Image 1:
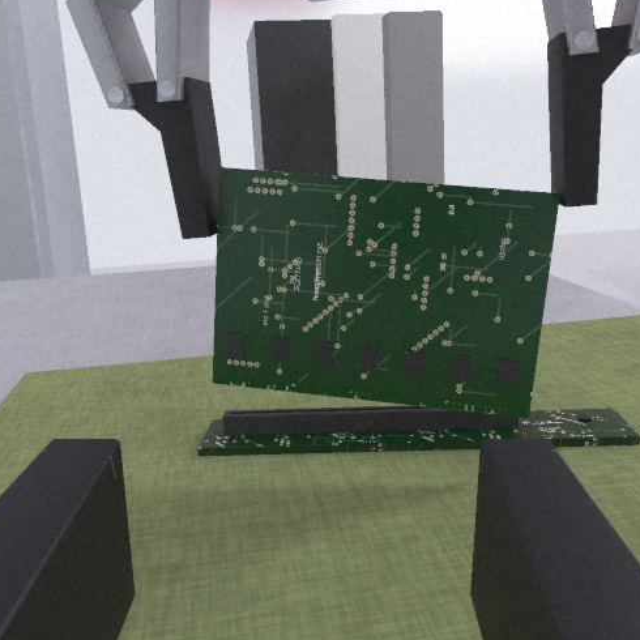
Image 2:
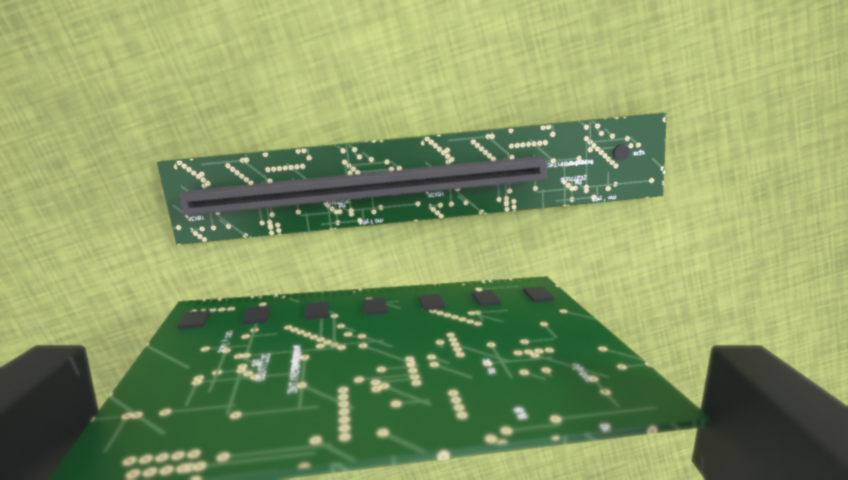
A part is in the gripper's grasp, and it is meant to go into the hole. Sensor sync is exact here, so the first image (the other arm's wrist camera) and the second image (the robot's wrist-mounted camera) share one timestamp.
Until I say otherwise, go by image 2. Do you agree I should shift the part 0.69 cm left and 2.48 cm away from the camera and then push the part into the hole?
No. That move goes the wrong way. Swing the part's rear end 6.4° left, pivoting on its leading end. Turn it 4.8° counterclockwise, as seen from its rear end. Shift the part 0.69 cm left and 2.48 cm toward the camera. Then guide it straight in.
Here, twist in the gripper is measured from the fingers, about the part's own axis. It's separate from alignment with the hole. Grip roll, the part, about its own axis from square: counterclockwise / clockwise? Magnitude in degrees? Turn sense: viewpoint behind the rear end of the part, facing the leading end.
counterclockwise, 0.4°
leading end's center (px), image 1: (367, 399)
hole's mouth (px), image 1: (368, 409)
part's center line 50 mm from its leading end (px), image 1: (380, 241)
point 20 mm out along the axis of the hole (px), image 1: (366, 354)
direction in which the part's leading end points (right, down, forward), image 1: [-0.07, 0.97, 0.22]
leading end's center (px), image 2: (373, 290)
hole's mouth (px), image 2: (365, 187)
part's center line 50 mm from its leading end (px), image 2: (393, 392)
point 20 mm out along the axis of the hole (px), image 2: (360, 202)
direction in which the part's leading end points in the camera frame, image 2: [-0.17, -0.27, 0.95]
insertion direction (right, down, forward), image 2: [-0.05, -0.28, 0.96]
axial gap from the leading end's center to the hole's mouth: 1.34 cm
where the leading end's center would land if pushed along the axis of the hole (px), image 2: (375, 273)
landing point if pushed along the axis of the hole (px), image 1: (368, 439)
